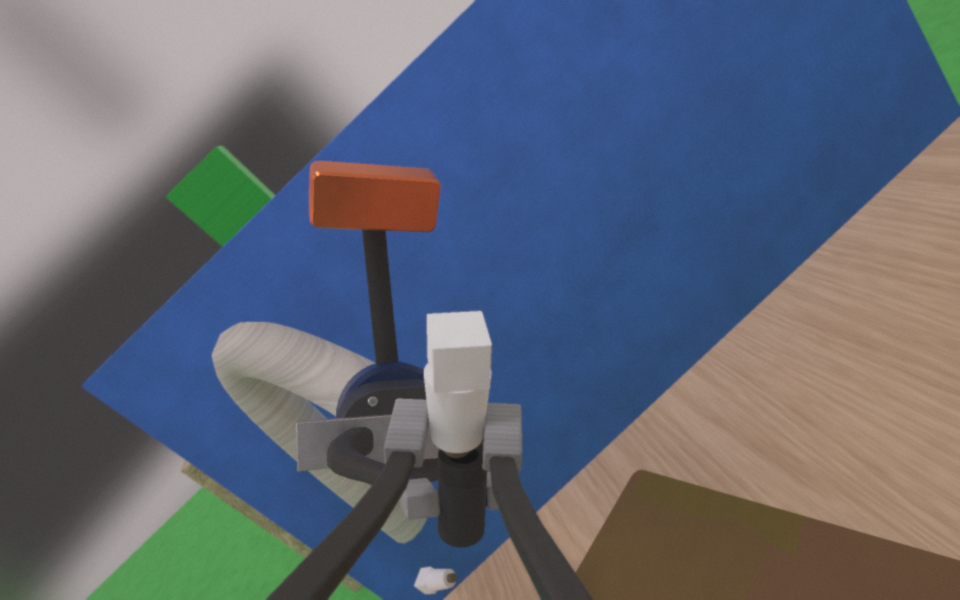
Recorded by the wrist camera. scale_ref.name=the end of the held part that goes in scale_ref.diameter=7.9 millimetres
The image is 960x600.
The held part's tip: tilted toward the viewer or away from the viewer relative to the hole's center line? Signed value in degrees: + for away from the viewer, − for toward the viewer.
3

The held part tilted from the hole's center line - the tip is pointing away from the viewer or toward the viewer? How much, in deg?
away, 3°

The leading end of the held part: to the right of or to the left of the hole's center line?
left

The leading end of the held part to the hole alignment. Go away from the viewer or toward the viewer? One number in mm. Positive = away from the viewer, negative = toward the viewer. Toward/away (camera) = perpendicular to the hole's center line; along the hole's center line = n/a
0.2
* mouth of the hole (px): [463, 453]
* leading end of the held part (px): [456, 448]
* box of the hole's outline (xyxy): [447, 443, 478, 463]
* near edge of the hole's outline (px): [462, 463]
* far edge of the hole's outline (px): [463, 443]
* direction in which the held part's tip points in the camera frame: [-0.03, 0.87, 0.49]
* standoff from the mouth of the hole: 1.7 mm
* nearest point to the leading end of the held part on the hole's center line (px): [463, 448]
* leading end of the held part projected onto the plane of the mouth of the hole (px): [456, 453]
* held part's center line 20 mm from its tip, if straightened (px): [457, 392]
